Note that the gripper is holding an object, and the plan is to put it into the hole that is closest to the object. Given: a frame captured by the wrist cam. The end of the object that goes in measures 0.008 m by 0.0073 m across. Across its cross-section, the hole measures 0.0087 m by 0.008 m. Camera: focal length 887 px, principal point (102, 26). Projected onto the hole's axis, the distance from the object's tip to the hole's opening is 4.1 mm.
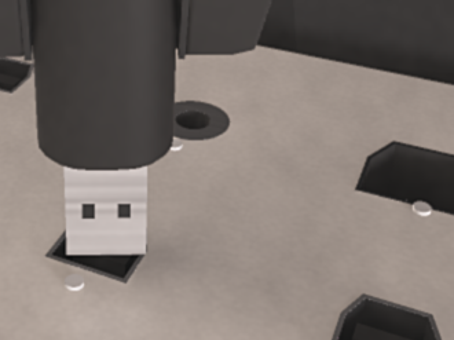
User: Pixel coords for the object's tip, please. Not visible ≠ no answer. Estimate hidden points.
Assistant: (106, 232)
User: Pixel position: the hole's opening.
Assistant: (103, 244)
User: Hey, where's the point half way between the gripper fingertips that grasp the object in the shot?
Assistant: (104, 37)
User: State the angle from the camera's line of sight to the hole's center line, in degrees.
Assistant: 50
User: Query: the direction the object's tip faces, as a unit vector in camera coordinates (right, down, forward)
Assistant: [0.01, 0.90, 0.45]
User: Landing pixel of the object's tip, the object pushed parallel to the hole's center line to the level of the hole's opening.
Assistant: (106, 262)
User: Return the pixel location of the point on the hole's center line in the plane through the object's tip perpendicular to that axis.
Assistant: (102, 214)
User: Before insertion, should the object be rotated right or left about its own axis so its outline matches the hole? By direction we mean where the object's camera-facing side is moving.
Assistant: Left
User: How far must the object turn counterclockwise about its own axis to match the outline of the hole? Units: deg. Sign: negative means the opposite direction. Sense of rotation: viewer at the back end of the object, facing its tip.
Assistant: -26
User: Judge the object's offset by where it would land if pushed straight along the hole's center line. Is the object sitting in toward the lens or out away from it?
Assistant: in
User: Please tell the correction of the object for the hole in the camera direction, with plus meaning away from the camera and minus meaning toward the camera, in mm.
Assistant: +3.0 mm
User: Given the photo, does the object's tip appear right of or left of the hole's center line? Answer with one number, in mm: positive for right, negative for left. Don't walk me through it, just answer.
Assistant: +0.4
